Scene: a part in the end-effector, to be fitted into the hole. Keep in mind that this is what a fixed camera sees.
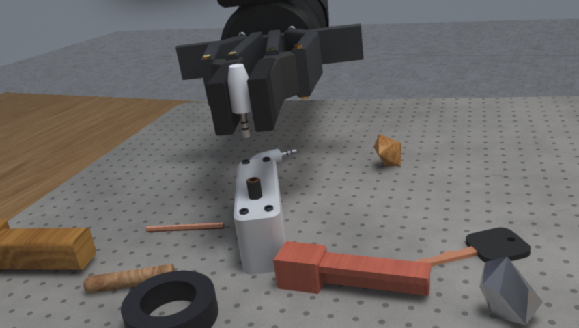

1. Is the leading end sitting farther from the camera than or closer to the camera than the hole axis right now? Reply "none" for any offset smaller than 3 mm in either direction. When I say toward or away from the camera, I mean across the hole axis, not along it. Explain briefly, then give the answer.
Leading end at (246, 136), hole at (253, 179)
Gap along the axis ≈ 23.9 mm
Pushed straight in, it lands at (253, 179)
Its miss has a component of 0.1 px farther from the camera
Scale that way ≈ 0.81 px/mm
Offset = 0.1 / 0.81 = 0.1 mm
So: none
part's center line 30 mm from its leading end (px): (238, 78)
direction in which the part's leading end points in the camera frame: [0.10, 0.91, 0.40]
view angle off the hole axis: 65 degrees
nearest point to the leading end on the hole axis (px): (246, 136)
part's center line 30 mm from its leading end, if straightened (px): (237, 78)
